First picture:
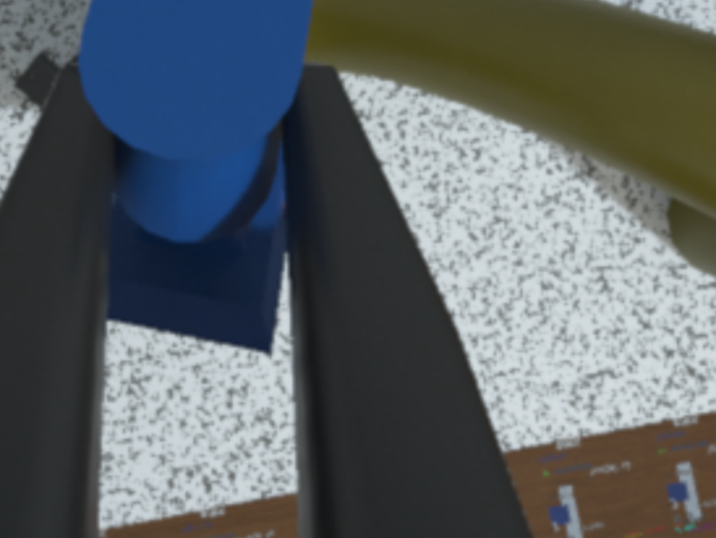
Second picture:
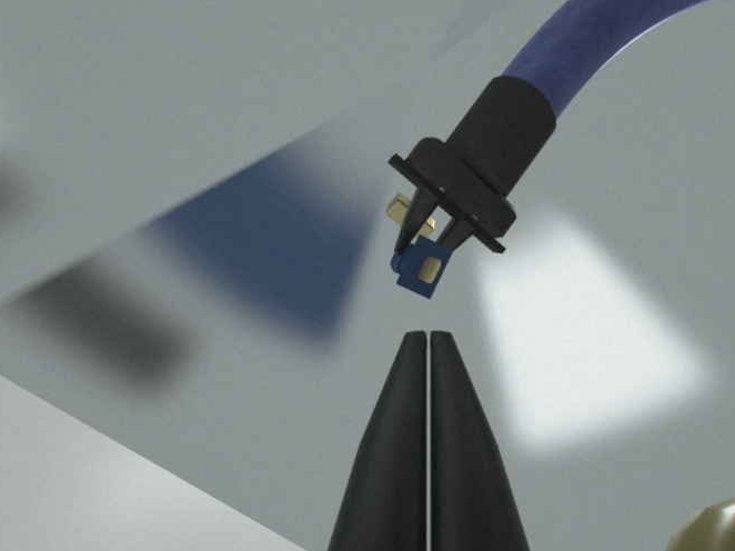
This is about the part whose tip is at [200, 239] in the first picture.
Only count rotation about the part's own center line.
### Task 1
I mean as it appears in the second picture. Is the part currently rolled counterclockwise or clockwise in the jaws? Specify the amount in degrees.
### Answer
Counterclockwise, 11.1°

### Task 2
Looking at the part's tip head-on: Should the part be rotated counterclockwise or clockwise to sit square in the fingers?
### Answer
Clockwise
